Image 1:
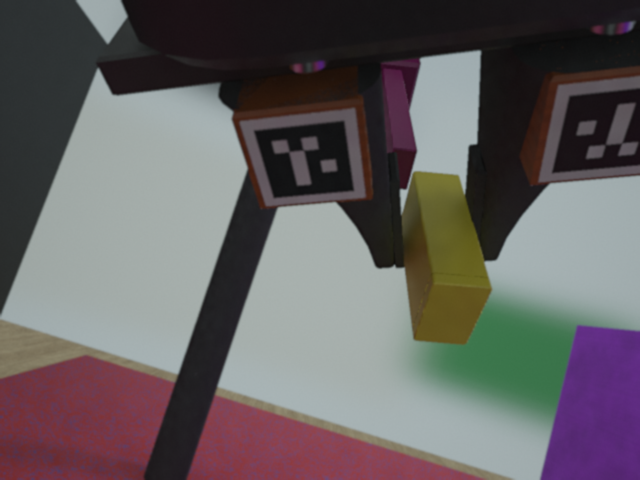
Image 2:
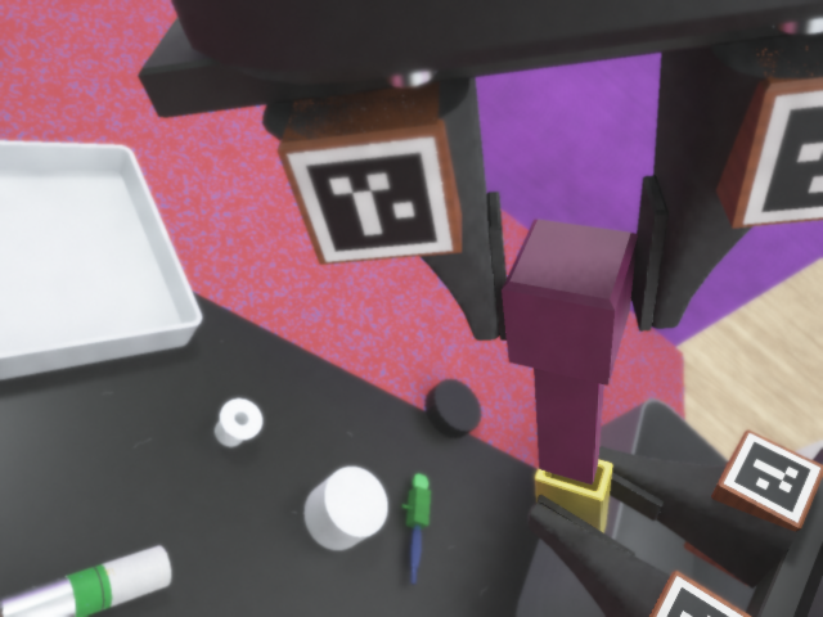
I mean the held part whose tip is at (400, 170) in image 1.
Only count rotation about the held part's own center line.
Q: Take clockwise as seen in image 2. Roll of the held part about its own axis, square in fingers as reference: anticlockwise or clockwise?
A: Clockwise
